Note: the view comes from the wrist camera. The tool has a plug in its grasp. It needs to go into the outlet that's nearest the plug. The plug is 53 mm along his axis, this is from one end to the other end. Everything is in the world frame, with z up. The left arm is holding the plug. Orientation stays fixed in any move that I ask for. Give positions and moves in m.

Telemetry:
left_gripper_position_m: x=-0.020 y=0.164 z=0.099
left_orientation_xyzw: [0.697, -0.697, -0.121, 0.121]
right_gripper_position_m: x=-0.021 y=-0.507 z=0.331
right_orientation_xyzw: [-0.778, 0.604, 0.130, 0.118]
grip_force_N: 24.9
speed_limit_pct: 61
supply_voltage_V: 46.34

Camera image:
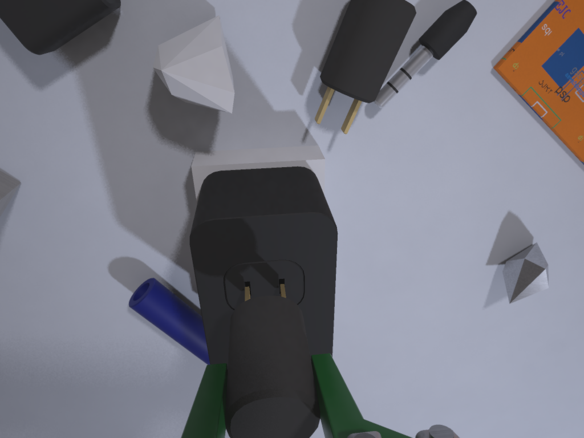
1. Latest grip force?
24.9 N
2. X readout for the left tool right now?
-0.020
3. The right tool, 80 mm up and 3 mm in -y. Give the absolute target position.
x=-0.021 y=-0.510 z=0.411
